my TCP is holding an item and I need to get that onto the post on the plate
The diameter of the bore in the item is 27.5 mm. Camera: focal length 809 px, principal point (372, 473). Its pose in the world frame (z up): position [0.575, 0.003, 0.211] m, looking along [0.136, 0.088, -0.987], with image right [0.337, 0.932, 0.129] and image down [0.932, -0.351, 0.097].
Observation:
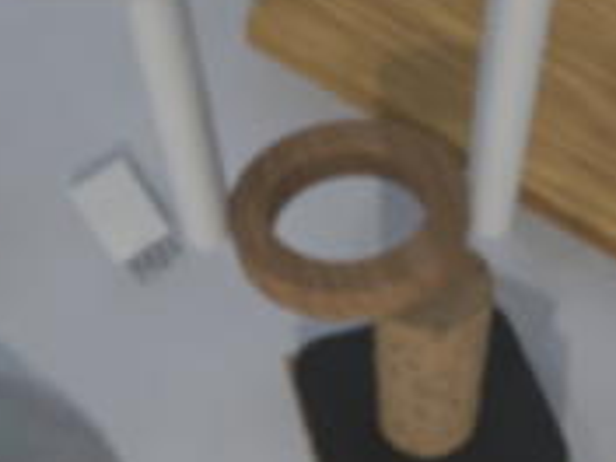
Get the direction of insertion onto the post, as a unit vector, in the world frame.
[0.57, -0.05, -0.82]
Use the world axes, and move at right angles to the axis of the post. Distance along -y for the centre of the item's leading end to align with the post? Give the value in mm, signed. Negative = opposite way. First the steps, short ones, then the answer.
Move right ≈ 14.8 mm, along [0.32, 0.93, 0.16]
Move to the far side ≈ -2.7 mm, along [-0.76, 0.35, -0.55]
y: 14.8 × 0.93 + -2.7 × 0.35 = 12.8 mm
Answer: -12.8
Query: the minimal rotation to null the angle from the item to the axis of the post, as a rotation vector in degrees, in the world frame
[-1, 2, -1]
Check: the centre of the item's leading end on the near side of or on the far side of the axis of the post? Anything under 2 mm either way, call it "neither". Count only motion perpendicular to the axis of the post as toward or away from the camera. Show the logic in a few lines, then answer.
Leading end at (350, 231), post at (433, 282)
Gap along the axis ≈ 10.9 mm
Pushed straight on, it lands at (354, 273)
Its miss has a component of 11.1 px to the far side
Scale that way ≈ 4.13 px/mm
Offset = 11.1 / 4.13 = 2.7 mm
Answer: Far side
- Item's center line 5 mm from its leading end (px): (348, 209)
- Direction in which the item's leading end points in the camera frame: [0.07, 0.48, 0.87]
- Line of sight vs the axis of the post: 41°
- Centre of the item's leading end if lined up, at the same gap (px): (435, 240)
